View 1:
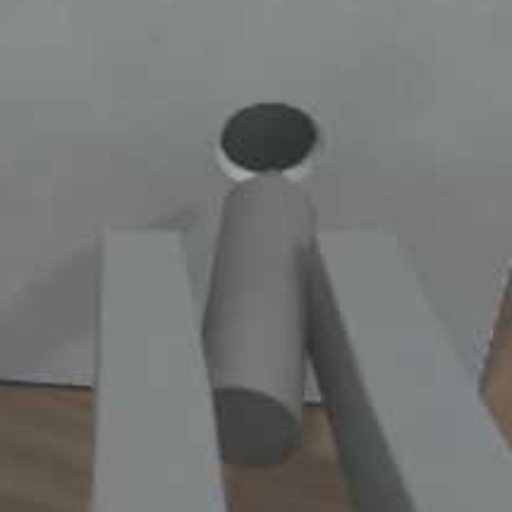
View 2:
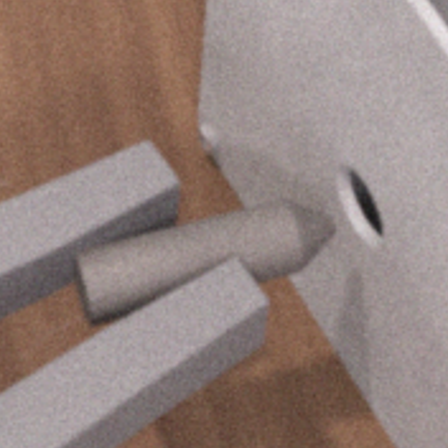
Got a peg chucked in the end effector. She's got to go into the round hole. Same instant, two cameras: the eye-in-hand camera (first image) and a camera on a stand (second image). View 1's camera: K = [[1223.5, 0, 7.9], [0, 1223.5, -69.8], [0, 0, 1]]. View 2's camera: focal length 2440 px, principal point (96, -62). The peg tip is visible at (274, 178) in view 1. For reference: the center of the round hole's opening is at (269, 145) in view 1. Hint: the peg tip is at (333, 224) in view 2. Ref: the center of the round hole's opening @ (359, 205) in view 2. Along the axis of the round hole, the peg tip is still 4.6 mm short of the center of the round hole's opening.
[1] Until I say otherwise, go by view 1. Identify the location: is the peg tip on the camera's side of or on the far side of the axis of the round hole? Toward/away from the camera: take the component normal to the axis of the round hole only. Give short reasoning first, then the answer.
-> View 1: tip at (274, 178), round hole at (269, 145)
View 2: tip at (333, 224), round hole at (359, 205)
Let g be the gap along the axis, d the offset away from view 1's camera, and s the offset to the right in view 1
s ≈ -0.1 mm
In view 1 it looks 4.1 mm out along the axis: 0.62 g + 0.79 d = 4.1
In view 2 it looks 4.8 mm out along the axis: 0.94 g + 0.26 d - 0.21 s = 4.8
Solving: g = 4.7 mm, d = 1.5 mm
Answer: Far side
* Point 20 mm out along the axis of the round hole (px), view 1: (287, 252)
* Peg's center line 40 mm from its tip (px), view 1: (243, 426)
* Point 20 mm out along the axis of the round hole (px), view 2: (245, 257)
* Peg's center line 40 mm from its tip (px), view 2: (82, 289)
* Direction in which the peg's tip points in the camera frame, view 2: [0.96, -0.22, 0.17]
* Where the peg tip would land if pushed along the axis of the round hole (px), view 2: (359, 212)
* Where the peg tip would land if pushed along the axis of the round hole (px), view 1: (270, 155)

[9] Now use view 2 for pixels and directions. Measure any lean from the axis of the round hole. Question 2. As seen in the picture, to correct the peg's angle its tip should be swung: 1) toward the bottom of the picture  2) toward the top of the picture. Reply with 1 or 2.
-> 2

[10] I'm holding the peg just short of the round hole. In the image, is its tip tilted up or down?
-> Down
